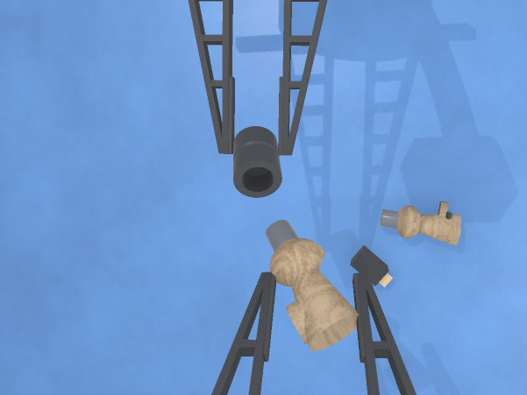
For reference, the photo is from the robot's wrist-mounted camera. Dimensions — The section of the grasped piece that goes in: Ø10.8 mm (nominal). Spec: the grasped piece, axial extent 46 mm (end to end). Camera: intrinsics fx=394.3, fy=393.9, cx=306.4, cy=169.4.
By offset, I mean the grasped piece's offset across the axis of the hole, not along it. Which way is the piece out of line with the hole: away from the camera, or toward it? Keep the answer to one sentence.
It is out of line away from the camera.

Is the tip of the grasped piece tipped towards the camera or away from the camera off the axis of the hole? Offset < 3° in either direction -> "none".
Towards

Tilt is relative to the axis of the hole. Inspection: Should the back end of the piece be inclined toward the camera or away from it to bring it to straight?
The back end should be inclined 8° toward the camera.

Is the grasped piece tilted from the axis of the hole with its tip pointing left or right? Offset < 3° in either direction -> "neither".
Left

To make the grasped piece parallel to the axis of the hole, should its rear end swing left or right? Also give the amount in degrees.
19° left

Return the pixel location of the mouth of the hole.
(257, 179)

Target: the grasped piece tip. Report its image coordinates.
(277, 228)

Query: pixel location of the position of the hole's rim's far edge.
(259, 191)

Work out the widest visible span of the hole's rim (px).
33

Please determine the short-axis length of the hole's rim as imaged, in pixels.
25

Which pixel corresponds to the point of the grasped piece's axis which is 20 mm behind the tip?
(300, 269)

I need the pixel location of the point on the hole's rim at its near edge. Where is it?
(256, 167)

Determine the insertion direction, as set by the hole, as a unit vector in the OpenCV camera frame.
[-0.14, -0.62, 0.77]

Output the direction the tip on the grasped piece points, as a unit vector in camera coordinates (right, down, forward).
[-0.46, -0.65, 0.61]

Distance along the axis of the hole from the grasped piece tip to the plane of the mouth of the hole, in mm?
3.0 mm

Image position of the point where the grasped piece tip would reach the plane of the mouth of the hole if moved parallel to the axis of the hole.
(276, 223)

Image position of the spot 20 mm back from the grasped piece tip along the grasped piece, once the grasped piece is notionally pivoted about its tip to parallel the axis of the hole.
(282, 270)
